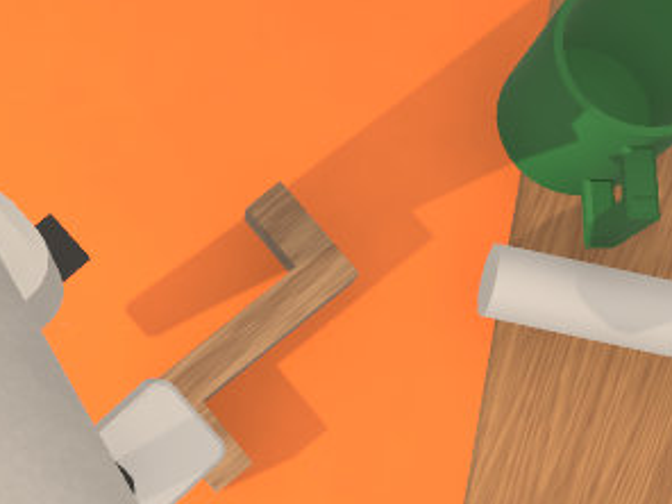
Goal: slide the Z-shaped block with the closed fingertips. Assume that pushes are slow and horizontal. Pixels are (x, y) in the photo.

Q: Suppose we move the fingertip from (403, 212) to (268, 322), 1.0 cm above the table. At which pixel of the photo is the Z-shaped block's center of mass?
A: (248, 336)

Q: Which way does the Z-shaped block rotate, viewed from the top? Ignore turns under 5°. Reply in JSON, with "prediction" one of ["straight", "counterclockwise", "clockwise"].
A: {"prediction": "straight"}
